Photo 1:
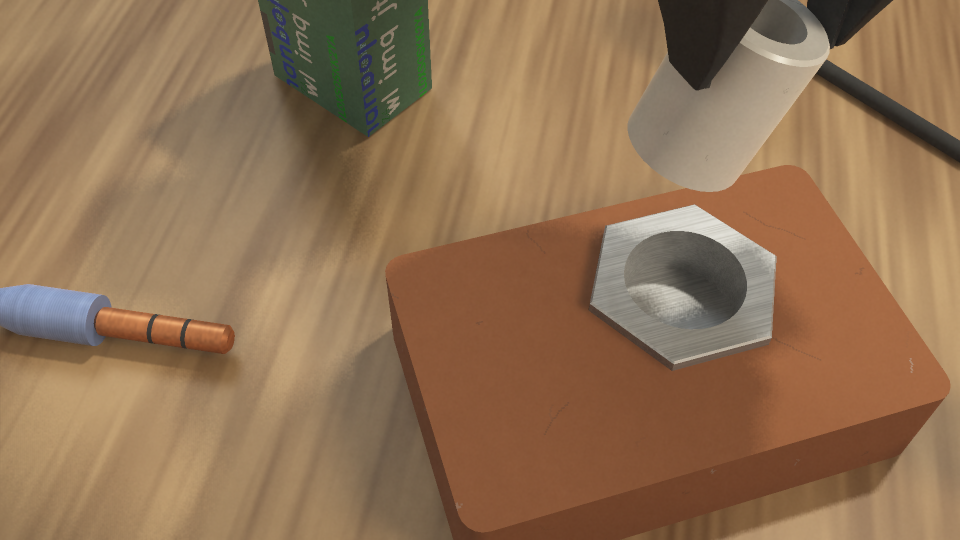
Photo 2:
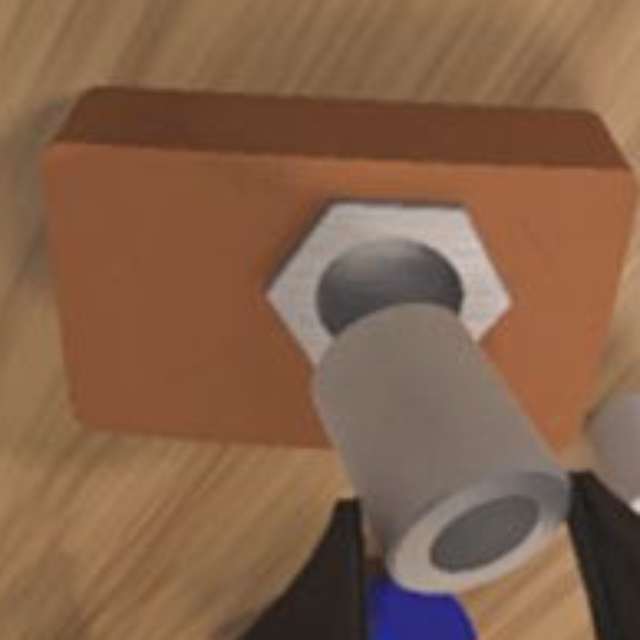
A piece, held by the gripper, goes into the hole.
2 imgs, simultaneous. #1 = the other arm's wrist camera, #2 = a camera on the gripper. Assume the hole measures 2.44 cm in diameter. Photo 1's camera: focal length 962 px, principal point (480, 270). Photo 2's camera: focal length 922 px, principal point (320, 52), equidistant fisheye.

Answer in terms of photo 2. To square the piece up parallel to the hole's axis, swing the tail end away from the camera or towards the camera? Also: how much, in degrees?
towards, 4.7°
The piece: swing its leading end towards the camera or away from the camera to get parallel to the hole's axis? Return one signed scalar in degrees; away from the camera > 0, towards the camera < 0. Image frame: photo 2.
4.7
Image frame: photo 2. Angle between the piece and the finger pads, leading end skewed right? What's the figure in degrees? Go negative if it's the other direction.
-15.9
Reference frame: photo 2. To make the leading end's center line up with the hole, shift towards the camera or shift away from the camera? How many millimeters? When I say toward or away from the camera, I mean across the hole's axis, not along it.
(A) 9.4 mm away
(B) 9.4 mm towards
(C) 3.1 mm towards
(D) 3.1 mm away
A
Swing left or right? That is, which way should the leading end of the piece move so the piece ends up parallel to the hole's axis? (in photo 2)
right
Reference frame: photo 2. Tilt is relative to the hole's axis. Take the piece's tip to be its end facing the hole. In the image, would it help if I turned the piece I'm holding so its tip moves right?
Yes
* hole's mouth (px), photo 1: (685, 278)
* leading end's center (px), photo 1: (683, 146)
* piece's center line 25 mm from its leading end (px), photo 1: (756, 36)
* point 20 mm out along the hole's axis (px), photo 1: (704, 213)
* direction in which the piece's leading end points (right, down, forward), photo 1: [-0.31, 0.62, 0.72]
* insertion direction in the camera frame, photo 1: [0.00, 0.60, 0.80]
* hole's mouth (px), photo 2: (389, 300)
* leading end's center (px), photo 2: (393, 370)
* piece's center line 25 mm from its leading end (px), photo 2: (470, 509)
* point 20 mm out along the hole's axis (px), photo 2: (395, 380)
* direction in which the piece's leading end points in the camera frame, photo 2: [-0.29, -0.38, 0.88]
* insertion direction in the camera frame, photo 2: [0.02, -0.35, 0.94]
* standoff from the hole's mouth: 28.7 mm
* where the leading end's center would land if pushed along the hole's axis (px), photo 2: (385, 252)
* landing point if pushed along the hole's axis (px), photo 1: (659, 244)
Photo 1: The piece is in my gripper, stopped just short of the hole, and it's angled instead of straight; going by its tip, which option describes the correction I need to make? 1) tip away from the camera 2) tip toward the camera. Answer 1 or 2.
1
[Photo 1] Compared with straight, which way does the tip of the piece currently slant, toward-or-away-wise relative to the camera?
Toward the camera
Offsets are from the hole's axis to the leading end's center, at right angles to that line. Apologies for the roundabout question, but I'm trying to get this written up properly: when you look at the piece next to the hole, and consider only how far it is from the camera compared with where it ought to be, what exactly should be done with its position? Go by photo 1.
Move it closer to the camera
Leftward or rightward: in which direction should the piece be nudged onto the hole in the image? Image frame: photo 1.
Rightward
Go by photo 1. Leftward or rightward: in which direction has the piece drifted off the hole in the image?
Leftward
